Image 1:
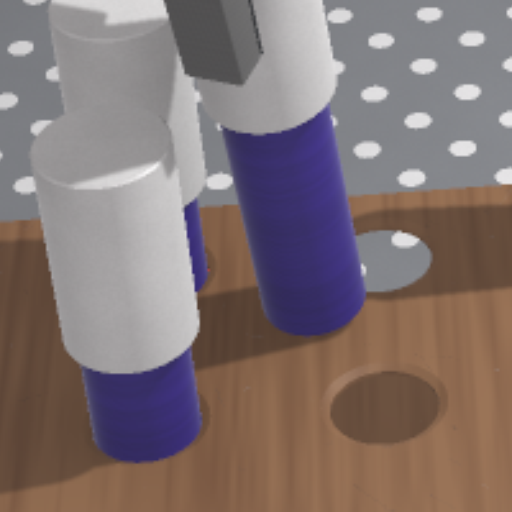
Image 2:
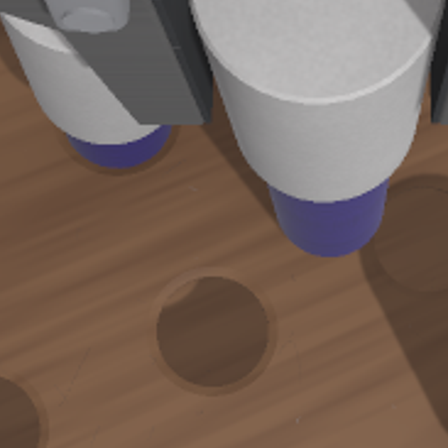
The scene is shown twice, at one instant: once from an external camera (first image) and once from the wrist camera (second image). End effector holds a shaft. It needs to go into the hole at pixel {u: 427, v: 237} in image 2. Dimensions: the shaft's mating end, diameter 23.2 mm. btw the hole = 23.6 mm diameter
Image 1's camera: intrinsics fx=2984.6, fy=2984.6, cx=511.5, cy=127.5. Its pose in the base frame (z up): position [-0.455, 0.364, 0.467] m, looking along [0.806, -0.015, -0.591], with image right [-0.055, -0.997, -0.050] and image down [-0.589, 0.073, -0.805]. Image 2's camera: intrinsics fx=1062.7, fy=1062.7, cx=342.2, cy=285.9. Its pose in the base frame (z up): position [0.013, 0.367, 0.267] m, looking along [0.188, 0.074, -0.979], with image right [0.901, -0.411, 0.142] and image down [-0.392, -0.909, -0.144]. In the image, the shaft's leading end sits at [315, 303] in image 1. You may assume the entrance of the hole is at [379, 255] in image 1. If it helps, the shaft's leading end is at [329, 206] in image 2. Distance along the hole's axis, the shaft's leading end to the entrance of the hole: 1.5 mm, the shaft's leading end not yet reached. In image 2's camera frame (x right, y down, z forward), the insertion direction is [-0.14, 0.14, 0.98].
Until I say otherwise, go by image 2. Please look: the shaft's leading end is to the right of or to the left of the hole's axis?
Left
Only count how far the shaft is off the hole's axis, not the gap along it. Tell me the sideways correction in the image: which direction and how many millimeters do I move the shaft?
Right, 22 mm
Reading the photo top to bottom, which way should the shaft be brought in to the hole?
Toward the bottom
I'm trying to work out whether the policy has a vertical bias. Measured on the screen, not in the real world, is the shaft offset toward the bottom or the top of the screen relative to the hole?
Top
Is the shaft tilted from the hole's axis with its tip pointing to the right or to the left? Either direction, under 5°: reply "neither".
Right
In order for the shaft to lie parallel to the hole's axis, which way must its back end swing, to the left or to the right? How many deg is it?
Right, 8°
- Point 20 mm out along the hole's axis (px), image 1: [373, 185]
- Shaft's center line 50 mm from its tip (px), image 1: [281, 143]
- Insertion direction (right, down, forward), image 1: [0.05, 0.80, 0.59]
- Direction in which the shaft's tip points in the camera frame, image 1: [0.10, 0.72, 0.69]
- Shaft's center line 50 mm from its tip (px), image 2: [326, 141]
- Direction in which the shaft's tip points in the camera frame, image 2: [0.00, 0.14, 0.99]
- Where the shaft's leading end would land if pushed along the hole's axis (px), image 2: [328, 207]
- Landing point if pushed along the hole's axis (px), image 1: [316, 308]
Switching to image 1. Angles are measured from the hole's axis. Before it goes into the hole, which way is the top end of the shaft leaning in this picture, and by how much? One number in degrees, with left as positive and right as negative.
4°
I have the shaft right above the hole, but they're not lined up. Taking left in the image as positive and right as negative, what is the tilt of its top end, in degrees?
4°
